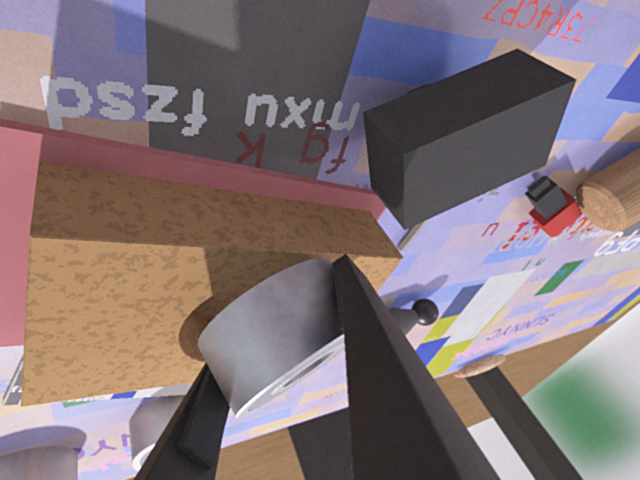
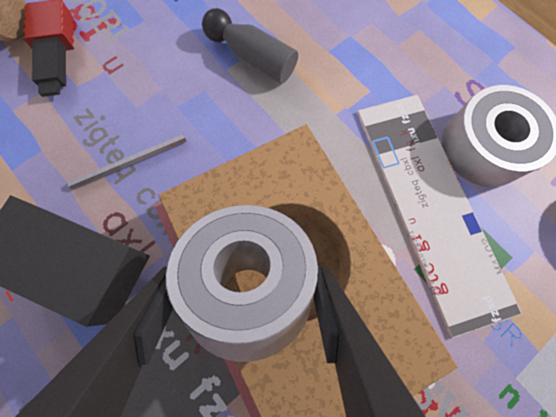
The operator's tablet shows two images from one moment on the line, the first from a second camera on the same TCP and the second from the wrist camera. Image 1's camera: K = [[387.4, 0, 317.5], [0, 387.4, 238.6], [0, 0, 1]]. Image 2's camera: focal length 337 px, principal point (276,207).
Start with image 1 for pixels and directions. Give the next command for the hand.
Tilt the grasped bearing's tail end 11° left and 17° towards the camera, pivoting on its leading end. Shift the grasped bearing 7.3 mm left and 17.5 mm away from the camera. Then slide it straight in.
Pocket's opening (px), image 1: (249,324)
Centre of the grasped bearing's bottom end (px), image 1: (269,305)
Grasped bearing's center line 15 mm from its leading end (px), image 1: (298,351)
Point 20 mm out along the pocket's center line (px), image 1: (268,380)
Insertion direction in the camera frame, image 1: [-0.38, -0.68, 0.63]
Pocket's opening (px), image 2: (290,260)
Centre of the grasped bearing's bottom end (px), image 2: (247,292)
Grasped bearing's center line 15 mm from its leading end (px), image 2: (243,273)
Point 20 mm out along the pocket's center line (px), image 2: (294,252)
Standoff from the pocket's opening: 7.5 mm
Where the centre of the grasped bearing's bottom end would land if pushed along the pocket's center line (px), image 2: (248,293)
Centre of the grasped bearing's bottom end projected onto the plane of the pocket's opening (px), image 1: (261,285)
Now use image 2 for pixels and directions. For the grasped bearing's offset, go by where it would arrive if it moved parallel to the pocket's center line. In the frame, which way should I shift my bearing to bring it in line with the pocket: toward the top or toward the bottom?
top
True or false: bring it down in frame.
False
